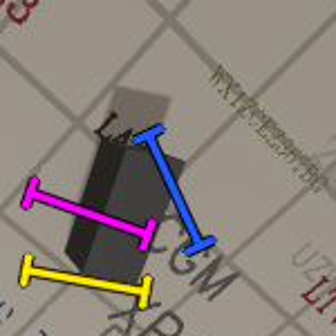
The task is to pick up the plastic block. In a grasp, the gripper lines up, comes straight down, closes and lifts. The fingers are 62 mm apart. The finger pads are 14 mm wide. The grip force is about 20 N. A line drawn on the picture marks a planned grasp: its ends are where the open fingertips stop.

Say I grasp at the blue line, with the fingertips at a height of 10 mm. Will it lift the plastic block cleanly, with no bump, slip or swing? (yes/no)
no
